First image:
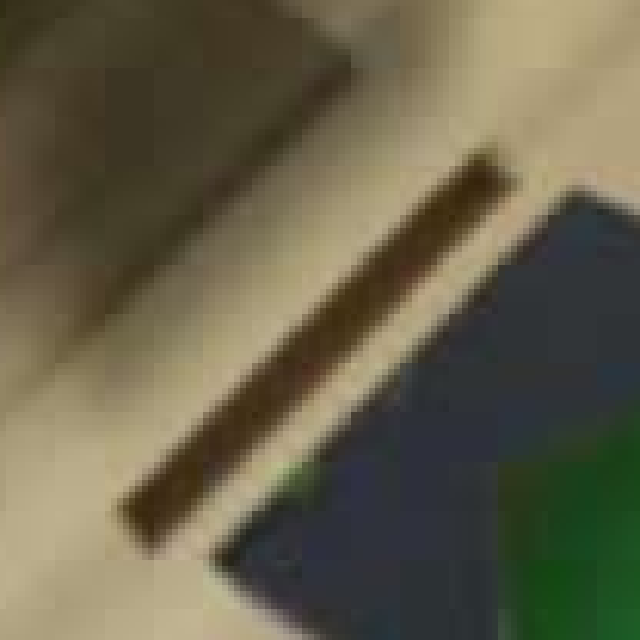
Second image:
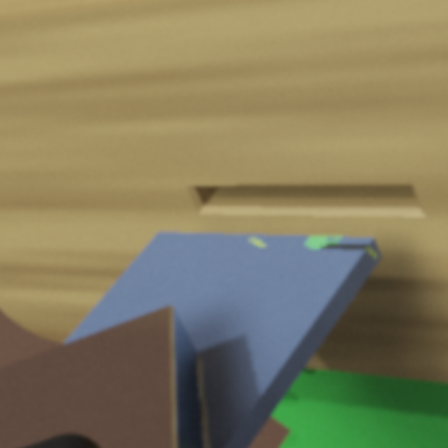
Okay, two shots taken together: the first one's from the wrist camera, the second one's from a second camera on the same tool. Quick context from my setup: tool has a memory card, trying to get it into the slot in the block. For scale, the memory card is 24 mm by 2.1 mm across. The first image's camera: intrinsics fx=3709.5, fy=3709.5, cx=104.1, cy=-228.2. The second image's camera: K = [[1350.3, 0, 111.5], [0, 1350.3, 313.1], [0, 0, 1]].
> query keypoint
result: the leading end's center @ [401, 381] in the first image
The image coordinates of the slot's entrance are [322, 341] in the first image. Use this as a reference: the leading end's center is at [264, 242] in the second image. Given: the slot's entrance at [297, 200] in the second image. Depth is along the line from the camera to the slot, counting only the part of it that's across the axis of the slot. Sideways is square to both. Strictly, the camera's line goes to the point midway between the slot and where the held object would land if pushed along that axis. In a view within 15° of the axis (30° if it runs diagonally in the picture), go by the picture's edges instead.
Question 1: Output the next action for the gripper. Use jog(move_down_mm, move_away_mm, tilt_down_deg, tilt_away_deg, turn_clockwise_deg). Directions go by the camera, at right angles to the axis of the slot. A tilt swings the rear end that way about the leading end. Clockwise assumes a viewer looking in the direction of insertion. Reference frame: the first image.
jog(0.1, 0.0, 0, 0, 0)
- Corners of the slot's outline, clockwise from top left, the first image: [123, 509], [489, 146], [511, 181], [149, 544]
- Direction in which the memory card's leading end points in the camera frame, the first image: [-0.51, -0.17, 0.84]
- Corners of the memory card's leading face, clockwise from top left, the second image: [159, 230], [375, 236], [383, 255], [168, 247]
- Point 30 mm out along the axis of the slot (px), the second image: [123, 425]
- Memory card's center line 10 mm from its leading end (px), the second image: [208, 314]
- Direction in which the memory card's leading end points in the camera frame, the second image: [0.55, -0.65, 0.53]
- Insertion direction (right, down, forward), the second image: [0.54, -0.65, 0.53]
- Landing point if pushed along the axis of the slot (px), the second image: [296, 200]
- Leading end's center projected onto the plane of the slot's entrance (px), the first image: [324, 340]
